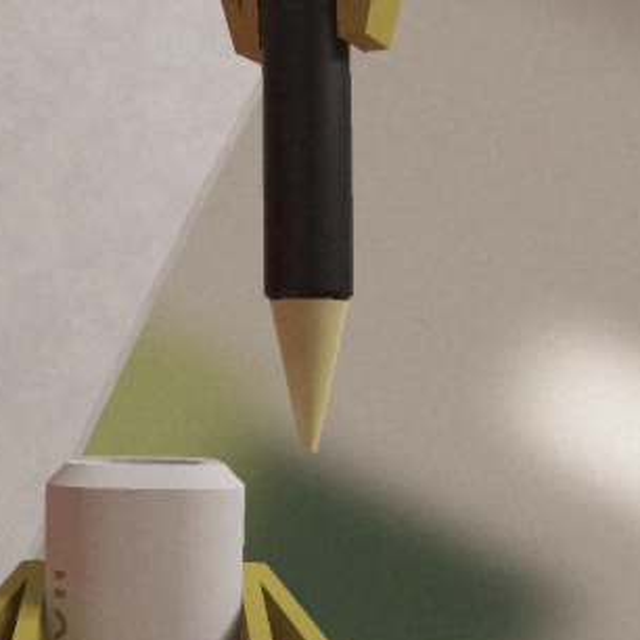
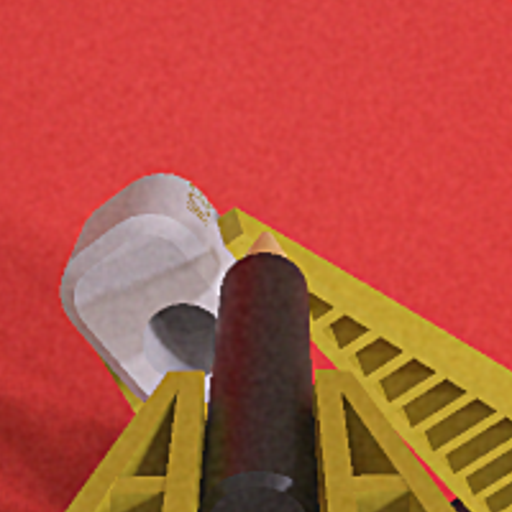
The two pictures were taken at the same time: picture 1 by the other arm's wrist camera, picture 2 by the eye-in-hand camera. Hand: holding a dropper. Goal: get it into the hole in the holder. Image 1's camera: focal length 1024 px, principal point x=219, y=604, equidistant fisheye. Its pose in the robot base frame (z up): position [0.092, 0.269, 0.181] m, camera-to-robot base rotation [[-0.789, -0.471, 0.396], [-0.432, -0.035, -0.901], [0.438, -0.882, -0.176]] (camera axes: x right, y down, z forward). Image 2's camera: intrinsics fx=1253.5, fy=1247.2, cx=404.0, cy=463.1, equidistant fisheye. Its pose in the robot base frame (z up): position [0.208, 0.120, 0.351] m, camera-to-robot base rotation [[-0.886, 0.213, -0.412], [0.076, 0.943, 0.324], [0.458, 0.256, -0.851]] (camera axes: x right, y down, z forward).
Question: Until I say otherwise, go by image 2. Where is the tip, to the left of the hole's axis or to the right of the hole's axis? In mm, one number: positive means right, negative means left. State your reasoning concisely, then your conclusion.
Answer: Tip at x=266, y=238, hole at x=184, y=342
Gap along the axis ≈ 1.5 mm
Pushed straight in, it lands at x=266, y=234
Its miss has a component of 73.1 px right
Scale that way ≈ 6.65 px/mm
Offset = 73.1 / 6.65 = 11.0 mm
So: 11.0

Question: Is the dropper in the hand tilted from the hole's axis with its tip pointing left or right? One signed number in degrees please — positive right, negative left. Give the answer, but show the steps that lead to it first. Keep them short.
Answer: Tip at x=266, y=238
50 mm back along its center line: x=261, y=398
If it were straight, that would be at x=267, y=384
The difference has a component of 5.2 px left
At about 9.04 px/mm, that's 5.2 / 9.04 = 0.6 mm
Its rear end leans asin(0.6 / 50) = 1° that way, so its tip points right
So: 1

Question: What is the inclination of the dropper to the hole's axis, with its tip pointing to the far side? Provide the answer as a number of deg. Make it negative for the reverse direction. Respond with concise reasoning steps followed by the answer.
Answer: If it were straight, the dropper would be seen about 19° from end-on
It's seen about 21° from end-on
Its rear end leans 21 - 19 = 2° to the far side, so its tip points to the near side
So: -2

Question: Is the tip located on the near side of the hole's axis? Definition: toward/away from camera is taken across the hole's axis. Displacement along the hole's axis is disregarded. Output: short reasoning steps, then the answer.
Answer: Image 2: tip at x=266, y=238, hole at x=184, y=342
Image 1: tip at x=308, y=452, hole at x=151, y=462
Let g be the gap along the axis, d the offset away from image 2's camera, and s the offset to the right in image 2
s ≈ 11.0 mm
In image 2 it looks -16.9 mm out along the axis: 0.4 g + 0.91 d - 0.06 s = -16.9
In image 1 it looks 1.8 mm out along the axis: 1.0 g - 0.03 d - 0.03 s = 1.8
Solving: g = 1.6 mm, d = -18.5 mm
So: yes
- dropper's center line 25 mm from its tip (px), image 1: x=308, y=260
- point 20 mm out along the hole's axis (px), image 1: x=155, y=298
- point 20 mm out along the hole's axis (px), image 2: x=176, y=400
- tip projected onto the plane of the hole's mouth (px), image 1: x=308, y=463
